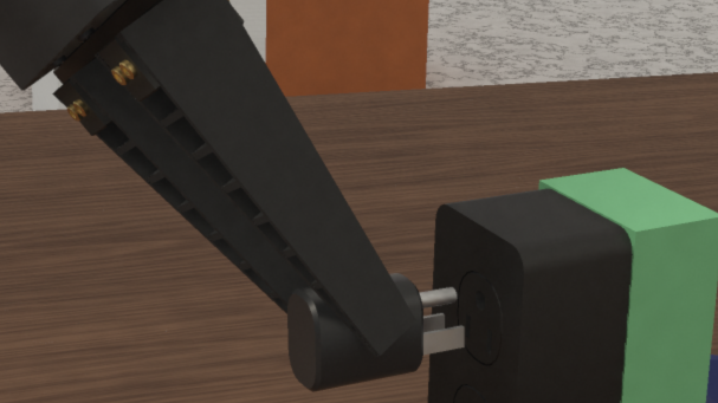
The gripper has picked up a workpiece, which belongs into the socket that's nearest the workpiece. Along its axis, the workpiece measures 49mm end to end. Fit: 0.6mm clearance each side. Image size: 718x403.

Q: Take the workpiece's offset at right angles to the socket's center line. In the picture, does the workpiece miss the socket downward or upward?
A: It misses upward in the picture.
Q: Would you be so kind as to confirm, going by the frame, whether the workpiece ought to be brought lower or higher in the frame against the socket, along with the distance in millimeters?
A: Lower, 3 mm
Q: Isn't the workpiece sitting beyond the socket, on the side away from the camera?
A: No
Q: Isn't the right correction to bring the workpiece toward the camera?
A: No
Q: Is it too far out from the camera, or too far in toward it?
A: Too far in toward the camera, 2 mm.
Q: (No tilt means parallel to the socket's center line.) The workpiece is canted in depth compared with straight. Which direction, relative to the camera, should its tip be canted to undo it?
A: Away from the camera
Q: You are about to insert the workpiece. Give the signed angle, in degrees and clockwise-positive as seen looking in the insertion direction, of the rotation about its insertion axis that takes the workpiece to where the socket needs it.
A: +5°
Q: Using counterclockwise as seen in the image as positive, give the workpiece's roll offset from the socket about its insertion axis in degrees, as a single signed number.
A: 5
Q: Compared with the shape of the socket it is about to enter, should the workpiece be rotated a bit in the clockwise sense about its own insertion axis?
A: Yes
